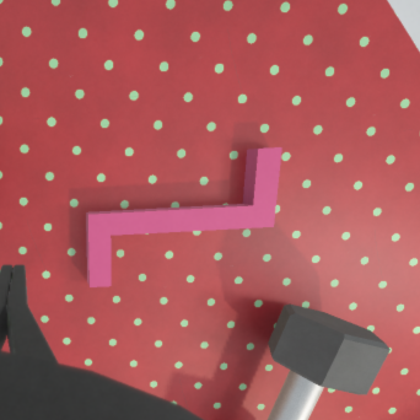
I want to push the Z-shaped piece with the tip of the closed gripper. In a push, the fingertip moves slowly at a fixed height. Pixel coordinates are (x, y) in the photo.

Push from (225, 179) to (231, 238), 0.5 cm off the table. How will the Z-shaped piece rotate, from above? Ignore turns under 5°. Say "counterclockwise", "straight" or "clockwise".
clockwise
